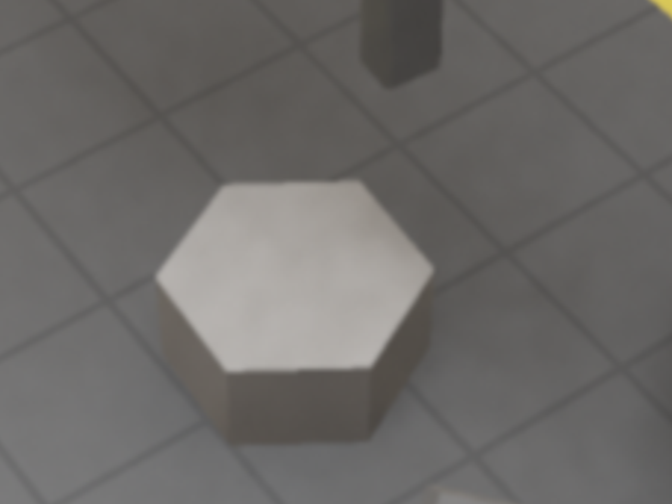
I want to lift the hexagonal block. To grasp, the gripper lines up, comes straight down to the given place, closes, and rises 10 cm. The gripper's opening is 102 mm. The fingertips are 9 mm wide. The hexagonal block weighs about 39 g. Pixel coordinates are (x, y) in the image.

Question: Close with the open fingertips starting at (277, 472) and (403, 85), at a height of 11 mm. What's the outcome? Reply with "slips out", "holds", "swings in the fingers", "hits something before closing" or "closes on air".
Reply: holds
